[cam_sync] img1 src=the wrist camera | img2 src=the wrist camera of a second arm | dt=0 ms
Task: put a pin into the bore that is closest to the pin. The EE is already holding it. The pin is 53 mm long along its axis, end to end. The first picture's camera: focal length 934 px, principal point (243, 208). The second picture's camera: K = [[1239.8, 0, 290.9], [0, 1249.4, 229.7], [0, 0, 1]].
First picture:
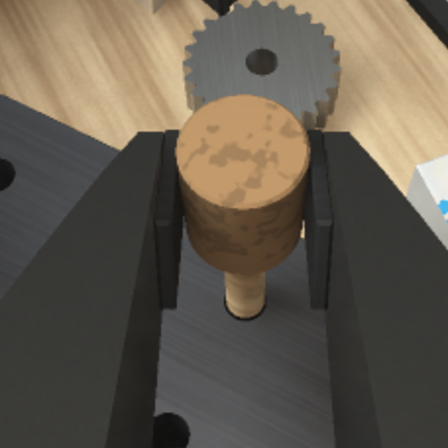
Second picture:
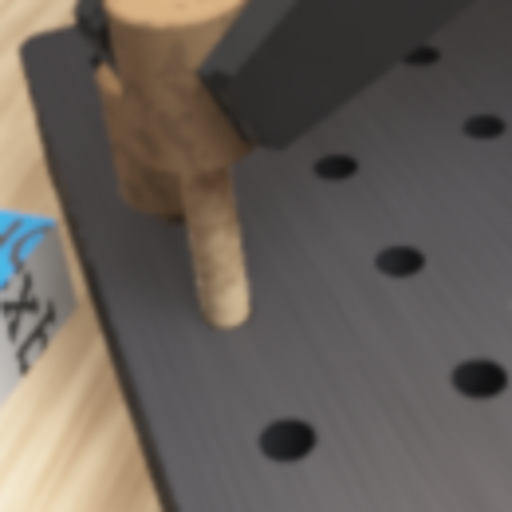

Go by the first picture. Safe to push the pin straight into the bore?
Yes. It's lined up and straight, so slide it straight in.
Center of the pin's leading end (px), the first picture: (245, 299)
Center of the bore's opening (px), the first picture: (245, 301)
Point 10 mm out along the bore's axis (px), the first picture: (245, 279)
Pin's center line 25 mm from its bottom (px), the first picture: (244, 239)
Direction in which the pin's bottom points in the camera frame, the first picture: [0.01, 0.47, 0.88]
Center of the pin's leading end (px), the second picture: (226, 311)
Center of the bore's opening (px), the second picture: (227, 311)
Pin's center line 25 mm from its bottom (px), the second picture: (204, 173)
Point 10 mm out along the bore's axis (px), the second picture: (218, 259)
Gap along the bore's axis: 0 mm
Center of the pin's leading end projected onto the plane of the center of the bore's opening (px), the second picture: (226, 312)
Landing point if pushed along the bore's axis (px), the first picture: (245, 300)
